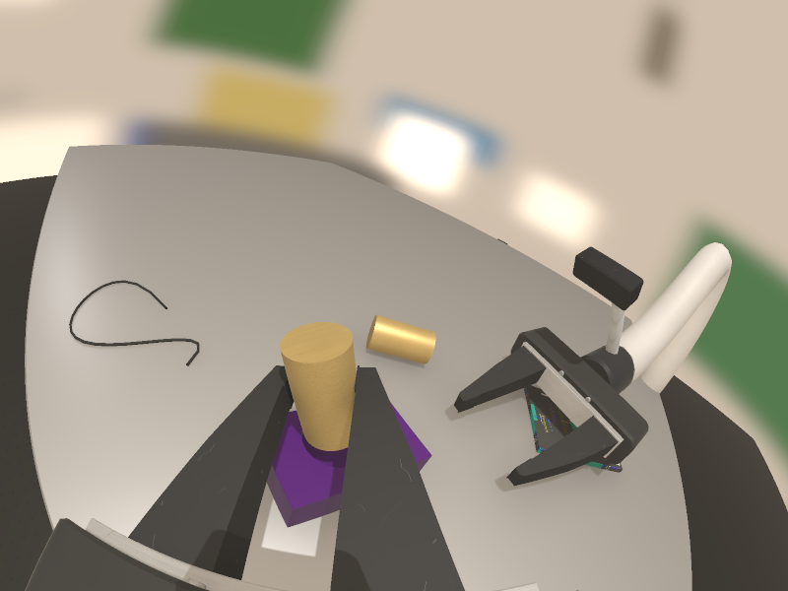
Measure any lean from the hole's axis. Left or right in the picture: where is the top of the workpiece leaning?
Left

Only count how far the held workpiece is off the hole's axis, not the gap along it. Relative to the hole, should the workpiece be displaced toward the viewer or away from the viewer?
Toward the viewer

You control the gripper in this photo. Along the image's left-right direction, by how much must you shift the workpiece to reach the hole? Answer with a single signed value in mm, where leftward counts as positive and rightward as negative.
-3.2 mm
